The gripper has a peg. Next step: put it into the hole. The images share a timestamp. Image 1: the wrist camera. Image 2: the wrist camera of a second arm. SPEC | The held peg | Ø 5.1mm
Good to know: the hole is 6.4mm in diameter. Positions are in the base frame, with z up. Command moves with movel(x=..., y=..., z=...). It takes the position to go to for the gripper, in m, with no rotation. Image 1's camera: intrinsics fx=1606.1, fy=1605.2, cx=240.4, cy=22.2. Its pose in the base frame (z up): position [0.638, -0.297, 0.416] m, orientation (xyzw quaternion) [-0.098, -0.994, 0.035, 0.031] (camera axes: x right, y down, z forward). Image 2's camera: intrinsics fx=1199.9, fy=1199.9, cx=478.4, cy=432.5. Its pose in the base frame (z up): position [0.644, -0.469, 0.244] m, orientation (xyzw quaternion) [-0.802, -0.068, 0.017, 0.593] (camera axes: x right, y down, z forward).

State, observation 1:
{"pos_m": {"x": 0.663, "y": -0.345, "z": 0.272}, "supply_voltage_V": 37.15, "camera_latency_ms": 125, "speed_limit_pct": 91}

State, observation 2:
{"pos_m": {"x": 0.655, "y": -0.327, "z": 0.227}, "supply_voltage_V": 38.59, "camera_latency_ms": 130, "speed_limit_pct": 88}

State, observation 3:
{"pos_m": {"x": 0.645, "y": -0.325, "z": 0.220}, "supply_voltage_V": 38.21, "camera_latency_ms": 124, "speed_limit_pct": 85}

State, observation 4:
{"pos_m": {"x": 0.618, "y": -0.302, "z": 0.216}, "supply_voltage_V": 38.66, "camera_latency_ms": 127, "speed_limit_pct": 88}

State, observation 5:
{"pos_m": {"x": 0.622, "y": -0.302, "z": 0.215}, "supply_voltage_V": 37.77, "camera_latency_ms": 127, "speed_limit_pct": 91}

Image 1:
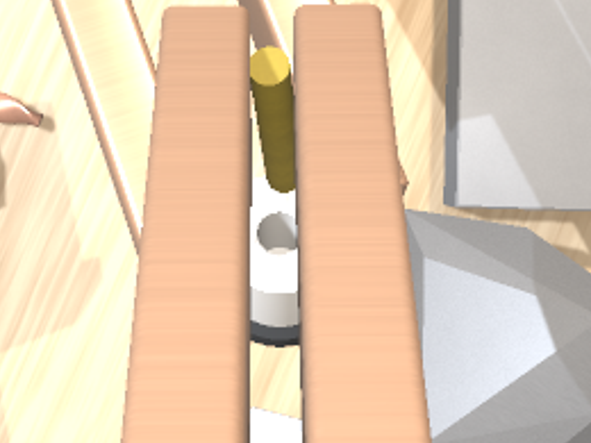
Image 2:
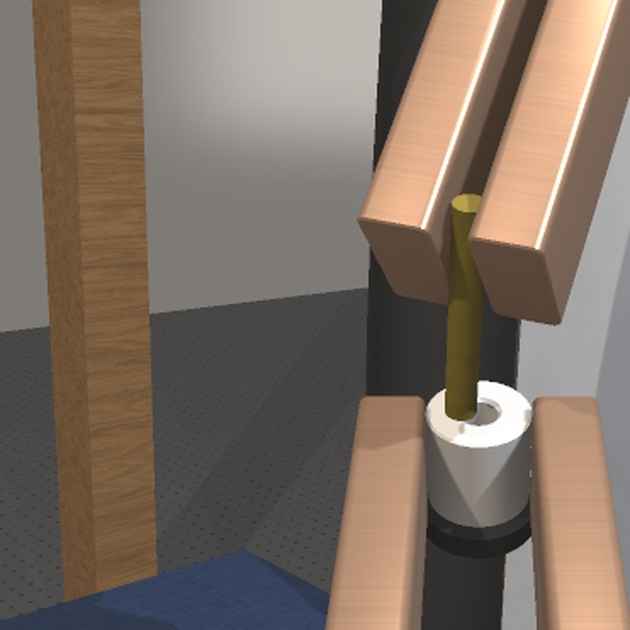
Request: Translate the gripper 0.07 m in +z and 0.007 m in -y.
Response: movel(x=0.622, y=-0.309, z=0.285)
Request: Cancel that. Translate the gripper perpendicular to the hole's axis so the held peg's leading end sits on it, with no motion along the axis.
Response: movel(x=0.624, y=-0.296, z=0.217)
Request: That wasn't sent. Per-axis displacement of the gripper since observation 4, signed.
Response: {"x": 0.004, "y": 0.000, "z": -0.001}
